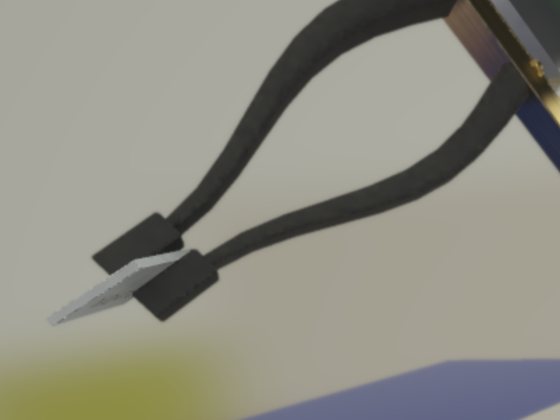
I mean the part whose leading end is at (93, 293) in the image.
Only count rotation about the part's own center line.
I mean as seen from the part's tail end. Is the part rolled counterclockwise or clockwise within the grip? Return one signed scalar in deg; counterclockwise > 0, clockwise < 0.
6

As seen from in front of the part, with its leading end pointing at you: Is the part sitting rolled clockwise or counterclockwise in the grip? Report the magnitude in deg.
Clockwise, 6°

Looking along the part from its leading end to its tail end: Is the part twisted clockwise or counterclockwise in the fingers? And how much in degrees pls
Clockwise, 6°

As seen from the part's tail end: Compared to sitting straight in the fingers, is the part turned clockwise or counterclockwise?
Counterclockwise
